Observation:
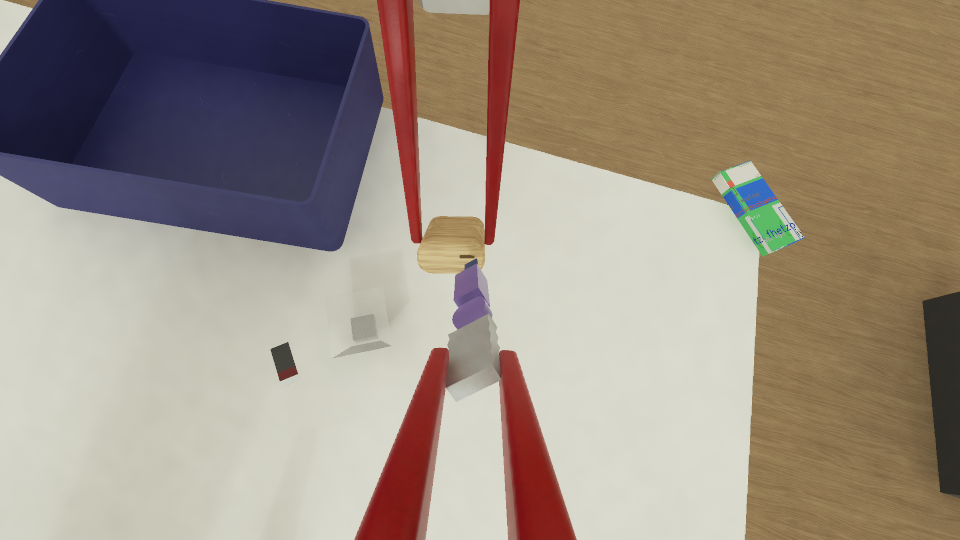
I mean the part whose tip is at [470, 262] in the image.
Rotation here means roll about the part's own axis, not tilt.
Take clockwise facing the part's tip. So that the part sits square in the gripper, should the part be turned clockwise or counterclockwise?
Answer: Counterclockwise
